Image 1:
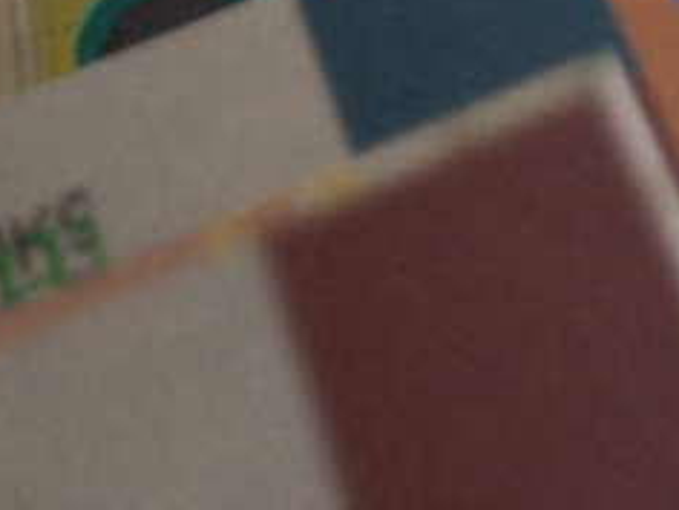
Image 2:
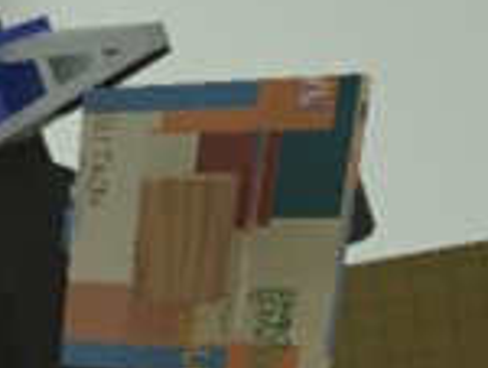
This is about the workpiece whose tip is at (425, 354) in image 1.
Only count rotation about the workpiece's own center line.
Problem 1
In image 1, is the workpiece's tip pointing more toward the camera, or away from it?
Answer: away

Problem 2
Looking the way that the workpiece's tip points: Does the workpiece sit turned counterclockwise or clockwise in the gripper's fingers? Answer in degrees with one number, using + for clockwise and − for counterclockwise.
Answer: -24

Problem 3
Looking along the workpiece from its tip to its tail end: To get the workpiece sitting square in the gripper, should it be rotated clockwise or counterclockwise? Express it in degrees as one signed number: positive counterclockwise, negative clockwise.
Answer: 24
